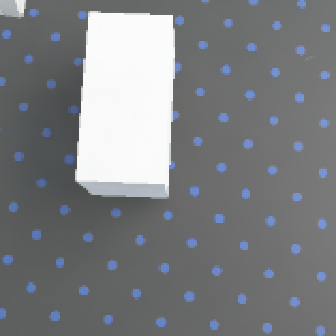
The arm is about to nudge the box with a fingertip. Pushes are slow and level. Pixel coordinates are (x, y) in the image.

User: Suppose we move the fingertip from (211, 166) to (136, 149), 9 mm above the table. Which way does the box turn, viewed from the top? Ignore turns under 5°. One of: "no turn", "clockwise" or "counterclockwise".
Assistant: clockwise
